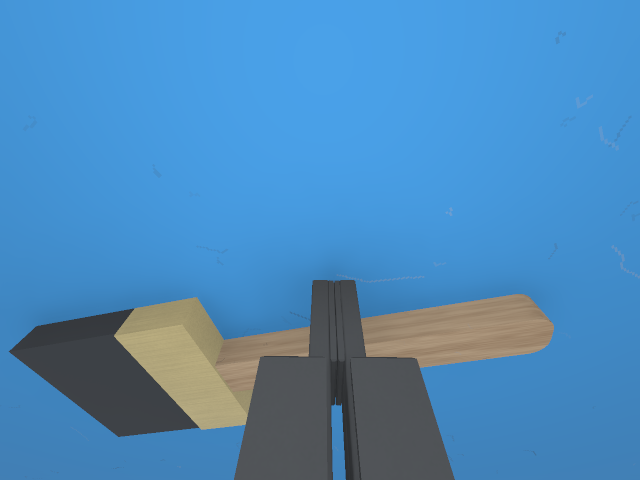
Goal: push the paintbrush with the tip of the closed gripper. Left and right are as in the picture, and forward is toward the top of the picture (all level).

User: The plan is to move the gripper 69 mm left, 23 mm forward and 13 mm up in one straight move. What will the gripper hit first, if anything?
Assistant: Nothing
